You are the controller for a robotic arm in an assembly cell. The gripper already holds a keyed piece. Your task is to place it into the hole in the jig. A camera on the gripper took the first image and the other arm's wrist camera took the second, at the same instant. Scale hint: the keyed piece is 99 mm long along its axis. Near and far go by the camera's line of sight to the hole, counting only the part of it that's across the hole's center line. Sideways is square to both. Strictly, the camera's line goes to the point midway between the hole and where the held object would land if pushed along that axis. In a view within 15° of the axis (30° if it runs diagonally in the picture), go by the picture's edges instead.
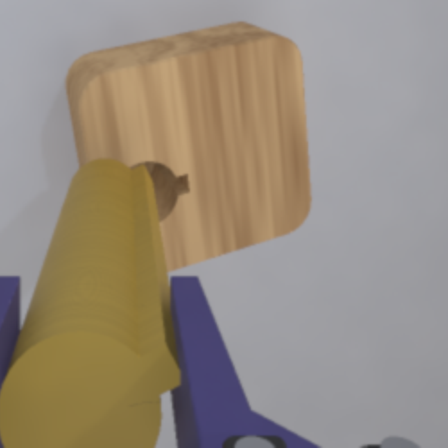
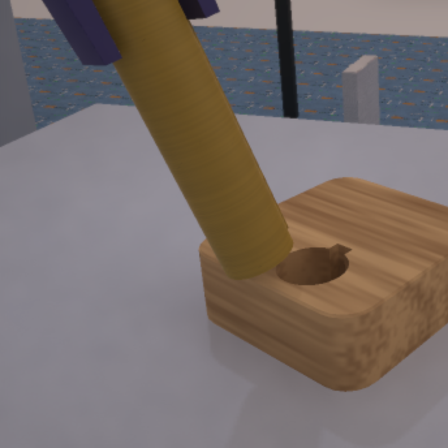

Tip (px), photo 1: [104, 195]
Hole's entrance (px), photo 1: [145, 195]
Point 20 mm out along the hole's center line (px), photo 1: [163, 225]
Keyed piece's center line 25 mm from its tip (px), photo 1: [101, 224]
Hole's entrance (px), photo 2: [312, 265]
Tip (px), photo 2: [259, 256]
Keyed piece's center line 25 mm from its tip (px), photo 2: [228, 195]
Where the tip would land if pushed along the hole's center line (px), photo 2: [261, 276]
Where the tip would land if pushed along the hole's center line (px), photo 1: [99, 184]

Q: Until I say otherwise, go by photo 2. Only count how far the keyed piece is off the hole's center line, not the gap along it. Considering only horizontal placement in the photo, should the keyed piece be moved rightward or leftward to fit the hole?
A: It should be moved rightward.

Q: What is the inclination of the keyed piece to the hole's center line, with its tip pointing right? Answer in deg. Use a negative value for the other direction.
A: 19

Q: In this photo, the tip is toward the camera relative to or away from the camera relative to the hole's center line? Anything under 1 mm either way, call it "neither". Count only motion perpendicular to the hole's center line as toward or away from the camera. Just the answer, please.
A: Toward

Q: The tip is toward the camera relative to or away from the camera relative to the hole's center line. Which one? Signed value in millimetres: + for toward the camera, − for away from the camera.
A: 3

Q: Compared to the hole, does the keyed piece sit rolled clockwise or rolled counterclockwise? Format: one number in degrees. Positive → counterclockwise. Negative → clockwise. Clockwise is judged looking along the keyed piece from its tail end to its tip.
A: 19

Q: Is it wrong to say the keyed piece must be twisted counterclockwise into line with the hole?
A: Yes
